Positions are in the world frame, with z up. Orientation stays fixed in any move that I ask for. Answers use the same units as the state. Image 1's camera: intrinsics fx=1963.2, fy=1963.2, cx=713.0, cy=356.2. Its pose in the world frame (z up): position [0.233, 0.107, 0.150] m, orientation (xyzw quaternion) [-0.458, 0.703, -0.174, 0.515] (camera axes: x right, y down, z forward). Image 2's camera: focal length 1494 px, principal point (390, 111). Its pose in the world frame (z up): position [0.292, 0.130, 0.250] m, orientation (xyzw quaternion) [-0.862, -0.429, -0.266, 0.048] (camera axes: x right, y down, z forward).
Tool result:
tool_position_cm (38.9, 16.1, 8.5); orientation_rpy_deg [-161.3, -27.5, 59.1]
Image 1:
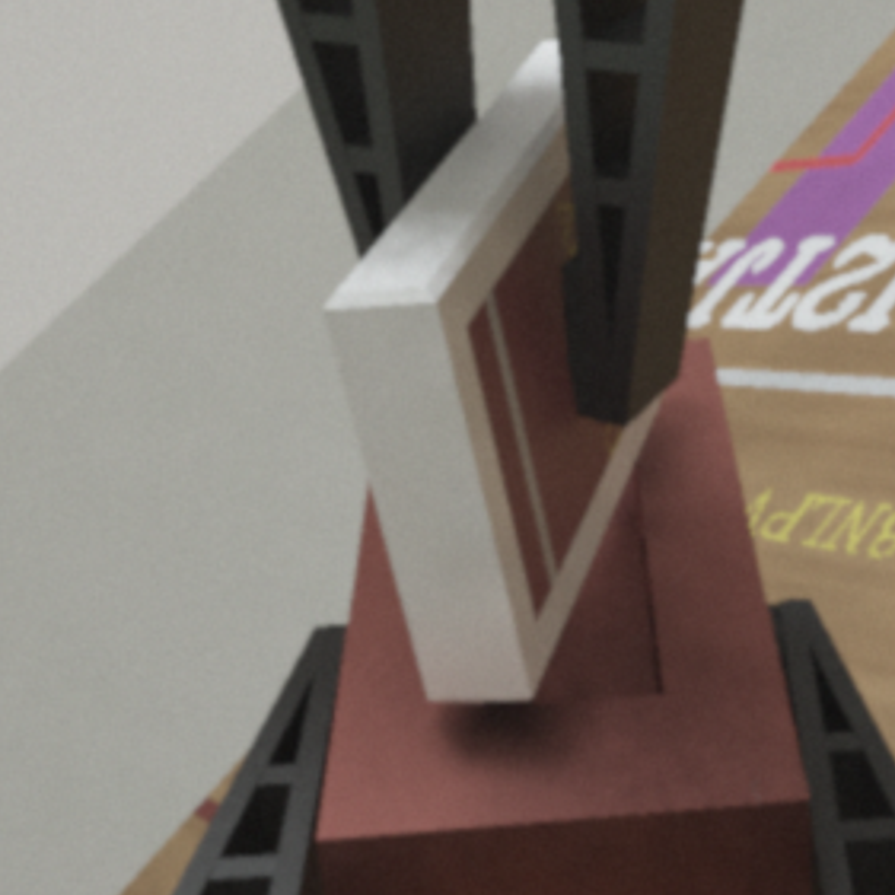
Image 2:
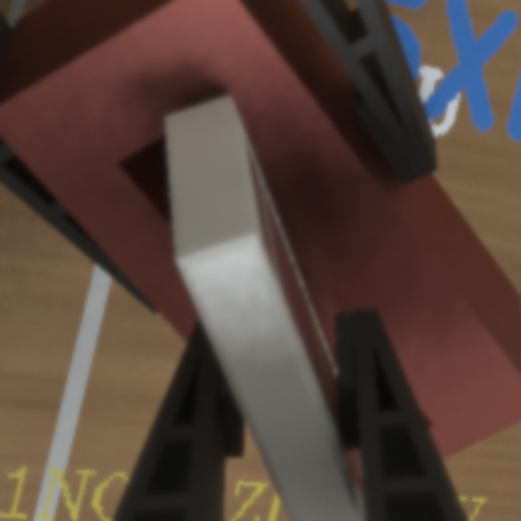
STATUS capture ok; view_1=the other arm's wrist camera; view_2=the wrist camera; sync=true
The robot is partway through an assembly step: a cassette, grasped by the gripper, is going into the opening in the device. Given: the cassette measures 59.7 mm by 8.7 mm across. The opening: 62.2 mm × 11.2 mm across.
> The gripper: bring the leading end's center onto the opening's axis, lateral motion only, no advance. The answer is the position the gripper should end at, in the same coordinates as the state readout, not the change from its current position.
(39.4, 16.1, 8.4)
